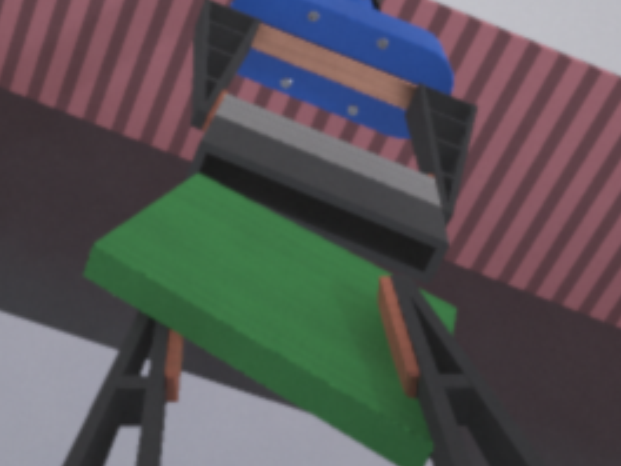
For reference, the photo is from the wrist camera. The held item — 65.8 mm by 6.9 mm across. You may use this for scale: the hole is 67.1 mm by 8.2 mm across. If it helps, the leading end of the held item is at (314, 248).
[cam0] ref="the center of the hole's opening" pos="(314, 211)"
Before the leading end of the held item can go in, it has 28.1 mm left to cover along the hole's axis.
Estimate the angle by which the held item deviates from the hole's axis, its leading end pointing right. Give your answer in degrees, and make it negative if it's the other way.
12
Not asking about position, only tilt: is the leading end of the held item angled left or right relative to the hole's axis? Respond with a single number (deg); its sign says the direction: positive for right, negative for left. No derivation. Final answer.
12
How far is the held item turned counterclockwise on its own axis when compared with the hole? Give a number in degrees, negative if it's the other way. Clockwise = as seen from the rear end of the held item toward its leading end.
1
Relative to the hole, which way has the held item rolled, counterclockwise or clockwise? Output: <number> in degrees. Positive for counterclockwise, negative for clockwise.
1
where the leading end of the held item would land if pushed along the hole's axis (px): (320, 194)
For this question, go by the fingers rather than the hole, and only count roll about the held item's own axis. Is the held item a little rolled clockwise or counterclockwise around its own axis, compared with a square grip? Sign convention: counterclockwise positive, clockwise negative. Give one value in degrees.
-21
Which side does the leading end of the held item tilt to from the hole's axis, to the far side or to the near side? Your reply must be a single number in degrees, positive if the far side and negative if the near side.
7
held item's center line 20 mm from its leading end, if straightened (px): (308, 300)
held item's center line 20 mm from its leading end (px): (289, 285)
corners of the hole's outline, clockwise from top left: (206, 152), (436, 247), (424, 272), (196, 177)
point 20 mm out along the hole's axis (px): (309, 250)
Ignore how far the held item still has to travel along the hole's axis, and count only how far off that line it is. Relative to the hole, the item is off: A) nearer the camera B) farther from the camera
A
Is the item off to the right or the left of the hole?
It's off to the right.
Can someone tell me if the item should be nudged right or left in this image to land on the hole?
It should be nudged left.
